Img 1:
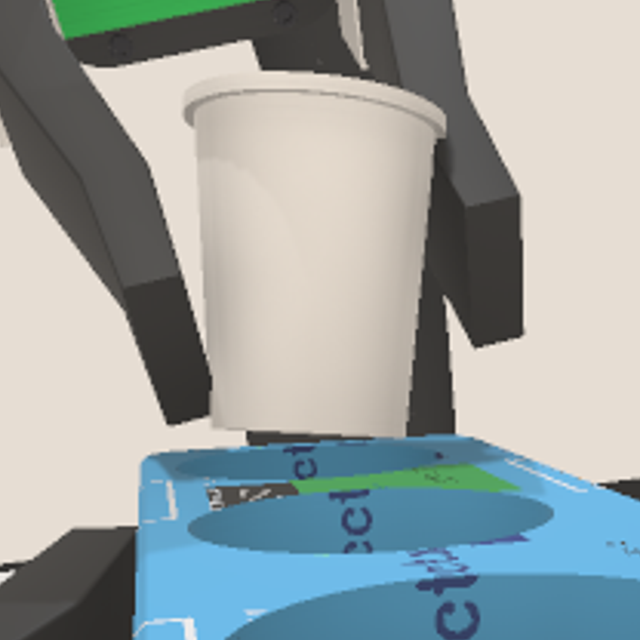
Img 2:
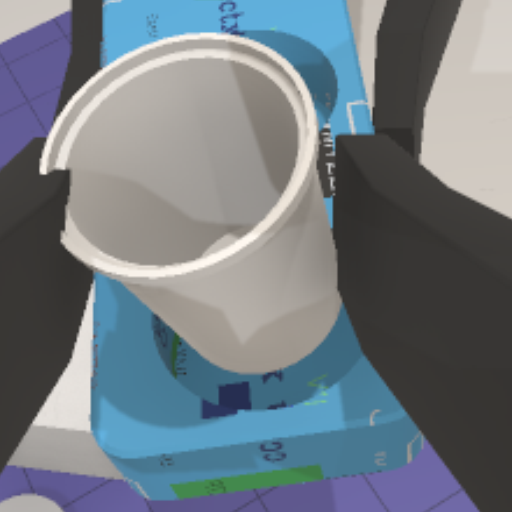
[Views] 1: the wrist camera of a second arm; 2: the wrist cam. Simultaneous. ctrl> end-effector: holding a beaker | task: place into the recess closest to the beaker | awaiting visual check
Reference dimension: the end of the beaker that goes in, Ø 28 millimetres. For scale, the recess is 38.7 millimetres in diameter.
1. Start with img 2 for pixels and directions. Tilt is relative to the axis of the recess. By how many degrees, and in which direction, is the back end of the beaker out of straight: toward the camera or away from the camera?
5°, toward the camera
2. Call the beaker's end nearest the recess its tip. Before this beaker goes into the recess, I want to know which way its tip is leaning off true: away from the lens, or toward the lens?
Away from the lens
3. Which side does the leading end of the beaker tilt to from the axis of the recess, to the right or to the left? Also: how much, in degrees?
Right, 7°
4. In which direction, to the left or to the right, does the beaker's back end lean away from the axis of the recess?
Left
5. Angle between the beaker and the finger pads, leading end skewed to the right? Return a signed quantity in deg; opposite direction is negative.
+17
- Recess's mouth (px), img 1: (311, 460)
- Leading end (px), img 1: (309, 433)
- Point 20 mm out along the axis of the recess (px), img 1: (301, 317)
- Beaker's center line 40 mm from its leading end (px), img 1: (316, 141)
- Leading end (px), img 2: (259, 294)
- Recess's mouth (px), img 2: (263, 305)
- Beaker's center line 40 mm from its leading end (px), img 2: (182, 162)
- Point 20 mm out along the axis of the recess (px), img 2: (243, 237)
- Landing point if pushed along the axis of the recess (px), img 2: (263, 306)
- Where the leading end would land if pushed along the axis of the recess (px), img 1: (310, 460)
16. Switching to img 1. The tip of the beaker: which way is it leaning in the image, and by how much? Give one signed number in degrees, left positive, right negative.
5°
